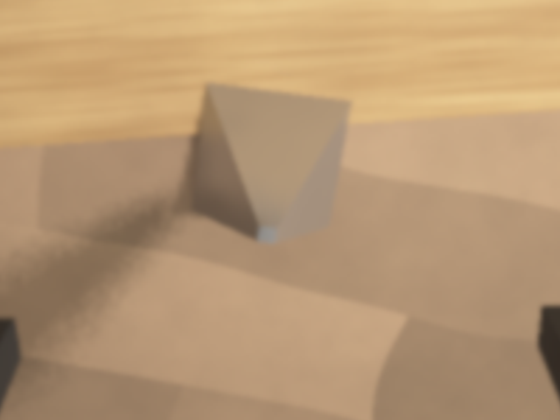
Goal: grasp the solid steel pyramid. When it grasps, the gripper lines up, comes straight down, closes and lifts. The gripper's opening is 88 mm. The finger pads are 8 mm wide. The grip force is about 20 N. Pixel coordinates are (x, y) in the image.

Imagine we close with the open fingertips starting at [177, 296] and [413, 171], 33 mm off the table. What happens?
It slips out of the fingers as they lift.
